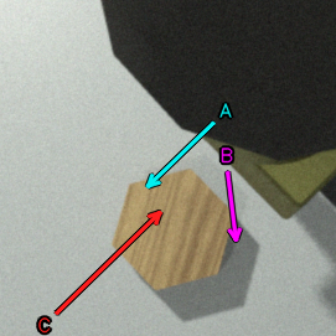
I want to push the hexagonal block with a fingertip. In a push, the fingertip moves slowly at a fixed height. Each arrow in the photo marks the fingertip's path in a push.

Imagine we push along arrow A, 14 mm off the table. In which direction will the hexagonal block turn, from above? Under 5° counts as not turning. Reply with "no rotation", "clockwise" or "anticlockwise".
anticlockwise
